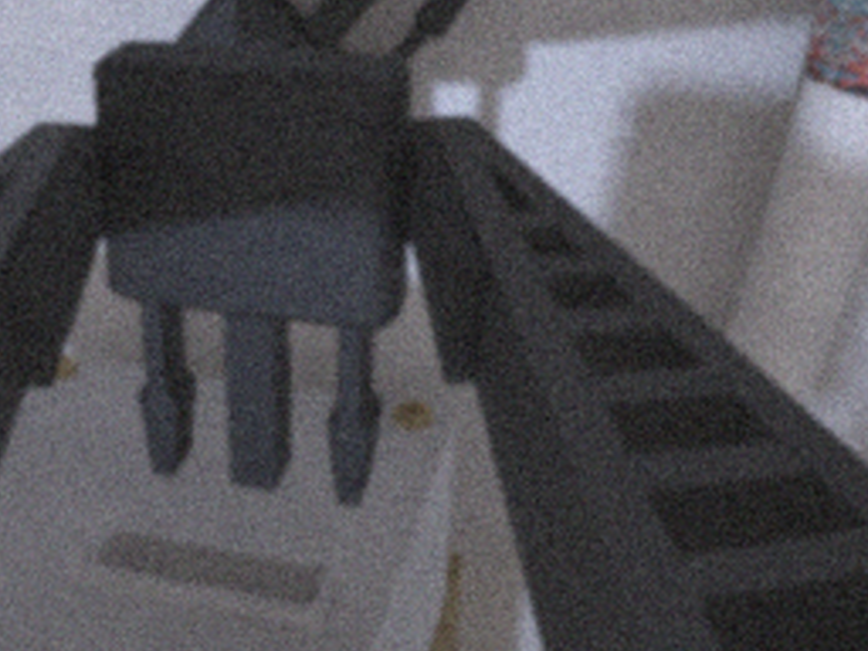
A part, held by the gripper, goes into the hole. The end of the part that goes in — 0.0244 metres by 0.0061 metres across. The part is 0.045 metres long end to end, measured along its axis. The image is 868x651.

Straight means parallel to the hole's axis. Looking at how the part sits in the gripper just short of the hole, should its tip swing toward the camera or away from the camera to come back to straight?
Its tip should swing 4° toward the camera.
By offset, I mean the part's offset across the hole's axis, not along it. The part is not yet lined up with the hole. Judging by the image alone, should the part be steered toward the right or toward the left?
Toward the left
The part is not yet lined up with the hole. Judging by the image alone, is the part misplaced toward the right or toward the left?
Toward the right
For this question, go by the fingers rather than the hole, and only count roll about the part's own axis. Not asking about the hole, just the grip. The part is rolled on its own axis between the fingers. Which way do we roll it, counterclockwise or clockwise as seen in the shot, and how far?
Counterclockwise, 16°
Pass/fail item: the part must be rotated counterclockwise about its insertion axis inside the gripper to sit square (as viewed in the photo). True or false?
True
